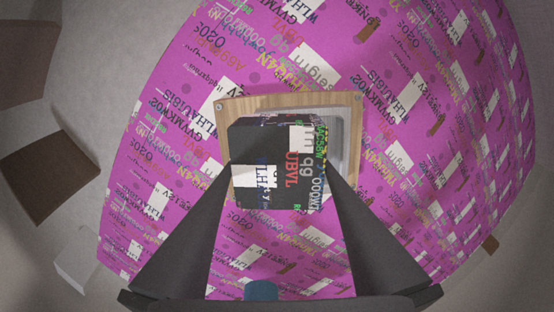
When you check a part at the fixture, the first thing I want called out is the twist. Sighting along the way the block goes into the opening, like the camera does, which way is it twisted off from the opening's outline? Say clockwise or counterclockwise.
clockwise
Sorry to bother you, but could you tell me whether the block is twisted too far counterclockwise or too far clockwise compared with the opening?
Clockwise
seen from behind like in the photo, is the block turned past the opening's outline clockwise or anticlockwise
clockwise
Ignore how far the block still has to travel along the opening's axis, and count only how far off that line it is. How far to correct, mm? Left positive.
-19.0 mm
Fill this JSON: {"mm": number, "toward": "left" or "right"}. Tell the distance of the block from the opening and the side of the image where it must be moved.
{"mm": 19.0, "toward": "right"}
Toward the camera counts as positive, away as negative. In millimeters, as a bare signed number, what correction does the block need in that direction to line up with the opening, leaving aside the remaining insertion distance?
-11.9
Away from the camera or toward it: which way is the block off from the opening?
toward
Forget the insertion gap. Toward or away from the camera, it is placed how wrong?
Too much toward the camera
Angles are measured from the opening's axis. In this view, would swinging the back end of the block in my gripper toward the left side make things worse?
Yes
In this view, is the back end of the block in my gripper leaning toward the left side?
Yes
